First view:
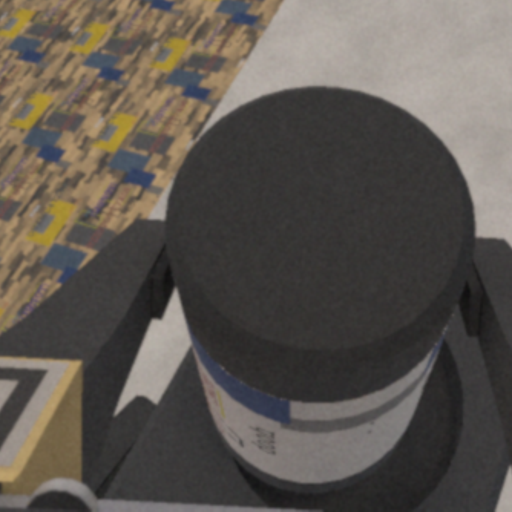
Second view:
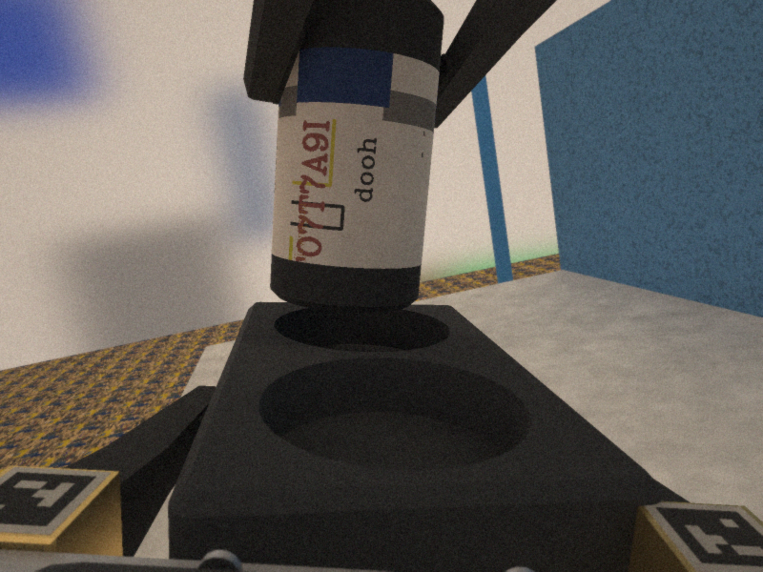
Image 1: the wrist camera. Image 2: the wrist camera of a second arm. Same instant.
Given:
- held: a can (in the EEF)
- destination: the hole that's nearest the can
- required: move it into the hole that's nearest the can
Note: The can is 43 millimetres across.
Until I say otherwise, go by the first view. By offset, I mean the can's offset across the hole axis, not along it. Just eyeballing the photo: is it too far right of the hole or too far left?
It's too far left.

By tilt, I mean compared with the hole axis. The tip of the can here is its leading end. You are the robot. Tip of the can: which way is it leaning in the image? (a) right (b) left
b
